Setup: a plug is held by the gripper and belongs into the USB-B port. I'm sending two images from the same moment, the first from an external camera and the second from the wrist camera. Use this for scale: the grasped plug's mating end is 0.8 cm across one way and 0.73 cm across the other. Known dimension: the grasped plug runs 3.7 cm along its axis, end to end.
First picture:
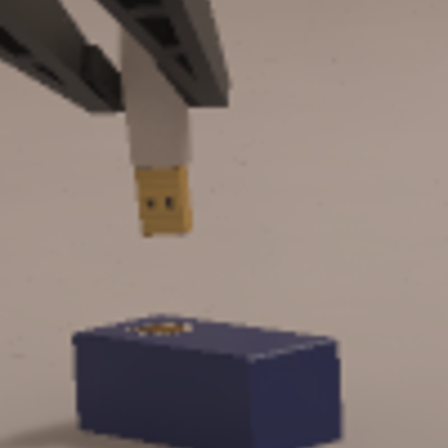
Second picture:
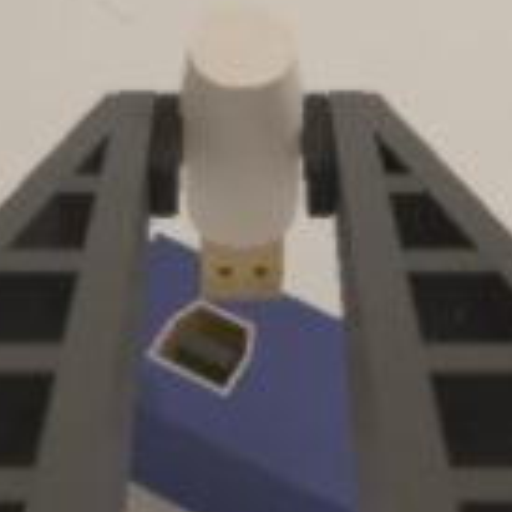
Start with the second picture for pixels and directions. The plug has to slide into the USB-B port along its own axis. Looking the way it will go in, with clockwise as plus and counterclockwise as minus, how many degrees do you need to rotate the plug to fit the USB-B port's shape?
+29°

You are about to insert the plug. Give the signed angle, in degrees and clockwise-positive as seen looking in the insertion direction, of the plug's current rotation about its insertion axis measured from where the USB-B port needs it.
-29°

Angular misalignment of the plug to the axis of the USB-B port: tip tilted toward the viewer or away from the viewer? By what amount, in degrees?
3 degrees away

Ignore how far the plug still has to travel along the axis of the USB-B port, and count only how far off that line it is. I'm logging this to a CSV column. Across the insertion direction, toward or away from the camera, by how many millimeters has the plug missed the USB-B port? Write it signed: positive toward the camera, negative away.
1.9

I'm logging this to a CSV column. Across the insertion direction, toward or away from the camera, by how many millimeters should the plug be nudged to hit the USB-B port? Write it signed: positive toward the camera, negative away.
-1.9

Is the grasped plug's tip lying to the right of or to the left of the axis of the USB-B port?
right

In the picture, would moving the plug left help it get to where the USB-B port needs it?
Yes
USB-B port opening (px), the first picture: (163, 329)
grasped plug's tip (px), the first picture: (170, 231)
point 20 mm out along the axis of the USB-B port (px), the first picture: (156, 215)
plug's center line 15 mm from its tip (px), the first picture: (160, 146)
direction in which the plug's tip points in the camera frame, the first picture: [0.12, 0.98, 0.17]
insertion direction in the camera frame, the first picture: [0.07, 0.99, 0.14]
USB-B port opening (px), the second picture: (206, 344)
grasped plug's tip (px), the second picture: (242, 269)
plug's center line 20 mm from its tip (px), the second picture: (242, 159)
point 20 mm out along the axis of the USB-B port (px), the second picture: (211, 238)
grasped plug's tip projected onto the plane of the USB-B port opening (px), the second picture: (236, 360)
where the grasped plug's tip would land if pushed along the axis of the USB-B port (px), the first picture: (176, 331)
